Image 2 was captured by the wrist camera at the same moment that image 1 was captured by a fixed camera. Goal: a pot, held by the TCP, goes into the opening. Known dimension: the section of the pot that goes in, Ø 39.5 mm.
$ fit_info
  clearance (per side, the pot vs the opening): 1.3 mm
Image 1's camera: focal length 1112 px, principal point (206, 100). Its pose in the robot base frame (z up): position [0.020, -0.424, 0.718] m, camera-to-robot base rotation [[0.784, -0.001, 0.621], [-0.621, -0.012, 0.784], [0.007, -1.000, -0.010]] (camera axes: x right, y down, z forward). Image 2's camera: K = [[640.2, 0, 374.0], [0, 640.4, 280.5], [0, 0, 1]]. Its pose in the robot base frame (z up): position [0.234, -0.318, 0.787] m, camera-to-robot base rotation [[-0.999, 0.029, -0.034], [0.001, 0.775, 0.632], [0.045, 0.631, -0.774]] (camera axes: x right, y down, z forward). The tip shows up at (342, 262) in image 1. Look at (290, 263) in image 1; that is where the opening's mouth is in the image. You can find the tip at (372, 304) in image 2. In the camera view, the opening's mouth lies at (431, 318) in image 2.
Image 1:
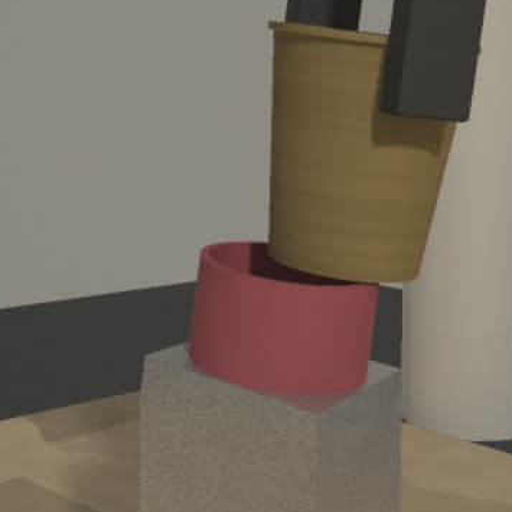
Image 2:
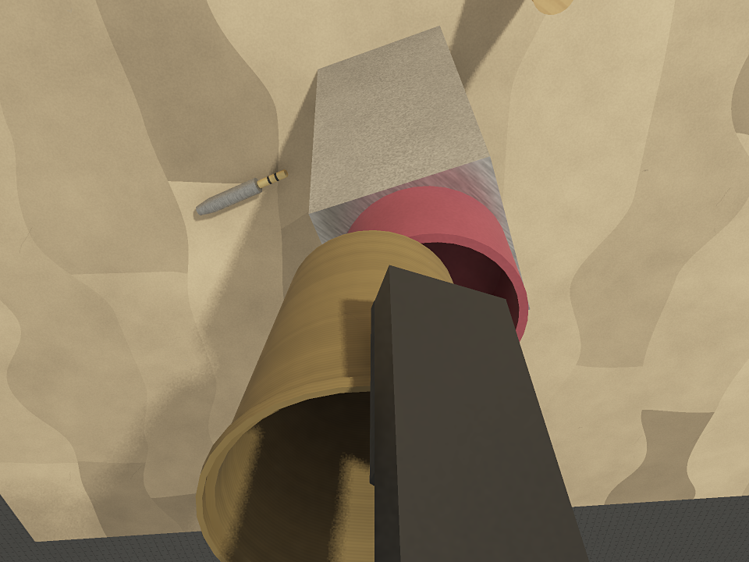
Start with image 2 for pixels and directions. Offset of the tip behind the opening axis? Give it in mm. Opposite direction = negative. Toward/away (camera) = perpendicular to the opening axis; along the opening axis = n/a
-5.8

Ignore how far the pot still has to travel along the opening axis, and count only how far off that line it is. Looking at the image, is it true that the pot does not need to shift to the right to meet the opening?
No

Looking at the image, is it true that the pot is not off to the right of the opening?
Yes
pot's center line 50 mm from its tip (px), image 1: (368, 73)
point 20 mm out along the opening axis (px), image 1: (300, 187)
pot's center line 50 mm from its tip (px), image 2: (371, 467)
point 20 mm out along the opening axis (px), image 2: (438, 372)
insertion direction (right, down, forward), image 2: [0.00, -0.52, 0.85]
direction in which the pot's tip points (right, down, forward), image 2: [0.00, -0.52, 0.85]
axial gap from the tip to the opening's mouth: 0.8 mm
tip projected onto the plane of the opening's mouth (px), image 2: (372, 302)
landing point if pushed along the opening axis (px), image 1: (342, 265)
